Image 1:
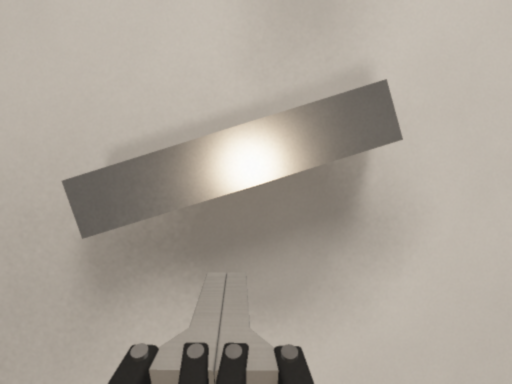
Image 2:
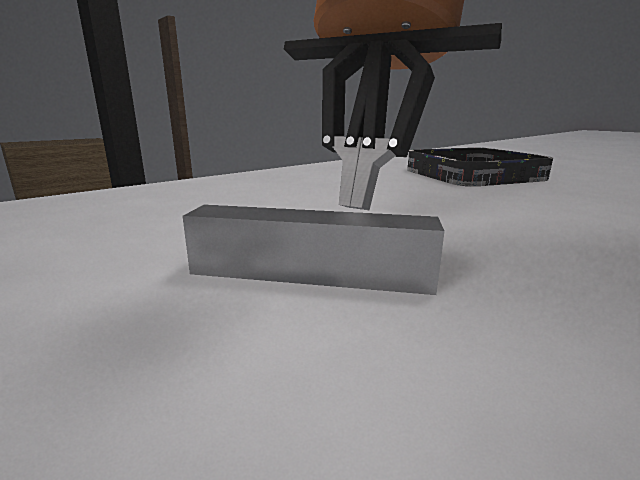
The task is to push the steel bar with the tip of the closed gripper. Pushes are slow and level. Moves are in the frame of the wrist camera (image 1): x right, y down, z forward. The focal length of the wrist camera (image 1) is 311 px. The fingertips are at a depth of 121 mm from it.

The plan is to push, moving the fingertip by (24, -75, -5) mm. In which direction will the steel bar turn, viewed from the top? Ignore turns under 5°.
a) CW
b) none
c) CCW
c

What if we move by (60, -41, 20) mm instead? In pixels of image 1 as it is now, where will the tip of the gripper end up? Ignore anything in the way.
(363, 183)
